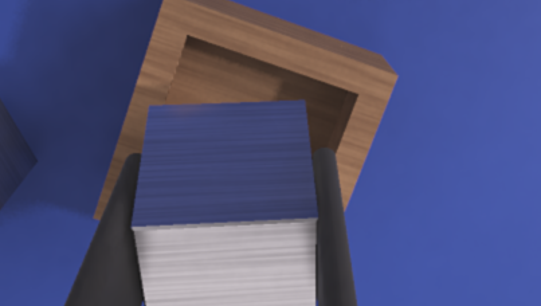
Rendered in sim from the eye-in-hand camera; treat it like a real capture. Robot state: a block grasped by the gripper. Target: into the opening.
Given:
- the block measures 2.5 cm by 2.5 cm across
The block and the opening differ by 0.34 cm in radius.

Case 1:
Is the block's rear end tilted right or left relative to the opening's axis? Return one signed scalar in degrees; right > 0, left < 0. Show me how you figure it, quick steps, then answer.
Leading end at (231, 162)
20 mm back along its center line: (231, 243)
If it were straight, that would be at (229, 203)
The difference has a component of 3.2 px right
At about 6.73 px/mm, that's 3.2 / 6.73 = 0.5 mm
Its rear end leans asin(0.5 / 20) = 1° that way, so its leading end points left
Final answer: 1

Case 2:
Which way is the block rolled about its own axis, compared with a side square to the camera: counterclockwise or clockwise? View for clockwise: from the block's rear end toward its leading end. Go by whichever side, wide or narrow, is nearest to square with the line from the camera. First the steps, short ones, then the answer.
Across its leading end, its midline runs from (157, 165) to (304, 159)
Square to the camera, that would run from (156, 161) to (304, 162)
So it's rolled about 3° counterclockwise
Final answer: Counterclockwise

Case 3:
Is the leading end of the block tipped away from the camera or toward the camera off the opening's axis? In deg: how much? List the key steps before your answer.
If it were straight, the block would be seen about 18° from end-on
It's seen about 38° from end-on
Its rear end leans 38 - 18 = 20° away from the camera, so its leading end points toward the camera
Final answer: Toward, 20°

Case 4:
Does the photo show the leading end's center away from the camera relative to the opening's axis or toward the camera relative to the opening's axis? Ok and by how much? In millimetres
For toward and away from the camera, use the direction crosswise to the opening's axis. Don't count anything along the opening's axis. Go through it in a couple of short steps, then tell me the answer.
Leading end at (231, 162), opening at (245, 147)
Gap along the axis ≈ 7.0 mm
Pushed straight in, it lands at (232, 150)
Its miss has a component of 3.4 px away from the camera
Scale that way ≈ 5.35 px/mm
Offset = 3.4 / 5.35 = 0.6 mm
Final answer: Away, 0.6 mm

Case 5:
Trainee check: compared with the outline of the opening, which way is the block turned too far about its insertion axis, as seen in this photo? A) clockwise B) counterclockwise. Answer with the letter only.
B

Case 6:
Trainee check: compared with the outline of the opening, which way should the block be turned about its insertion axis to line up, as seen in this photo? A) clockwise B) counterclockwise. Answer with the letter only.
A

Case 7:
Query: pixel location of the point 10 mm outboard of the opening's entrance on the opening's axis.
(245, 164)

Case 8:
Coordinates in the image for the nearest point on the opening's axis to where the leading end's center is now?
(245, 159)
